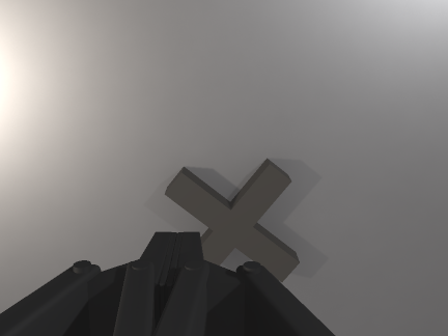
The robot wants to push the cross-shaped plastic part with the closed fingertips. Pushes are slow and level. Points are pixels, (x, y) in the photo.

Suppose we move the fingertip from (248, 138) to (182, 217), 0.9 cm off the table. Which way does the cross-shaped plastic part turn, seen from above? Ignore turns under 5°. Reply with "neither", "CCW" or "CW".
CCW
